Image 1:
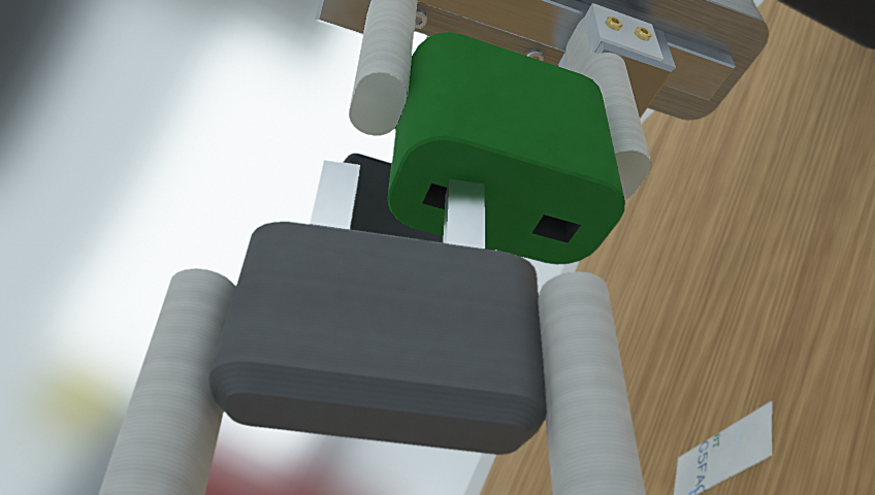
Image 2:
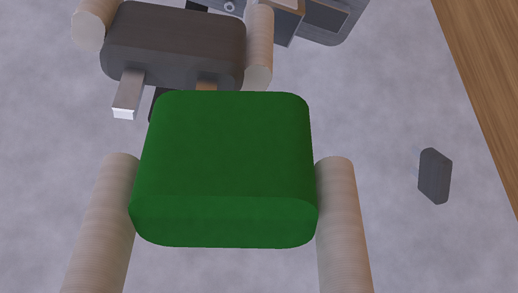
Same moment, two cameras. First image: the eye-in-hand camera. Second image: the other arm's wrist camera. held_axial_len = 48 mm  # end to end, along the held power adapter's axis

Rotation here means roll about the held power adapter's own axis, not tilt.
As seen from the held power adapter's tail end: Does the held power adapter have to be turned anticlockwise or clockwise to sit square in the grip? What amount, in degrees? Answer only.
Anticlockwise, 10°
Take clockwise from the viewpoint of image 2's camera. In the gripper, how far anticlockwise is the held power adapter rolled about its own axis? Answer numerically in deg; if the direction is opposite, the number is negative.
10
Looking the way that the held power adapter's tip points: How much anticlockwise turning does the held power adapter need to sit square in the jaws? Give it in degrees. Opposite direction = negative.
10
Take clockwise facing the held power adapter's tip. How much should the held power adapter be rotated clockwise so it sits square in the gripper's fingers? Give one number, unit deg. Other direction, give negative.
10
